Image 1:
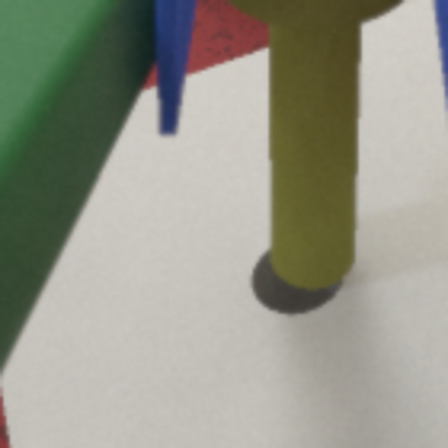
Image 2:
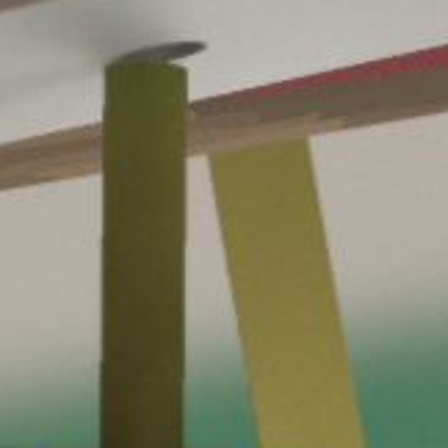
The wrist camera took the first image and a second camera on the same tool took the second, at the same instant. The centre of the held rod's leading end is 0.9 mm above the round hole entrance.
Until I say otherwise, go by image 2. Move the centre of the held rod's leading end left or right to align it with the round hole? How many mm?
right, 1.5 mm
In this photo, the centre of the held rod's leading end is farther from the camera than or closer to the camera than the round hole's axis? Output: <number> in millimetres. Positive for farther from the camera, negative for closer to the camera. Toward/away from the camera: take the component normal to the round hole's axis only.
1.3
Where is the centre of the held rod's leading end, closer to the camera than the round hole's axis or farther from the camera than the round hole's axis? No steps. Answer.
farther
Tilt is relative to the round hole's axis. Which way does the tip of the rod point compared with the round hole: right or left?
Right
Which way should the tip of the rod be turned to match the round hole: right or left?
Left
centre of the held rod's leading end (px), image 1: (312, 254)
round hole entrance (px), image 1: (299, 274)
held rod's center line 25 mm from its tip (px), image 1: (314, 61)
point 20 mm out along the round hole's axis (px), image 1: (257, 126)
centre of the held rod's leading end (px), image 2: (145, 69)
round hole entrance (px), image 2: (159, 54)
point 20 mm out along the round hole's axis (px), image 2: (196, 261)
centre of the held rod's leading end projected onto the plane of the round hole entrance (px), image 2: (143, 59)
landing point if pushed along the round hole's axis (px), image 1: (314, 260)
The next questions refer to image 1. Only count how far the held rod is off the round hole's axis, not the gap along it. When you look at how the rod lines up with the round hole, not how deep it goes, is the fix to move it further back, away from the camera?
No
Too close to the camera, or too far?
Too far.
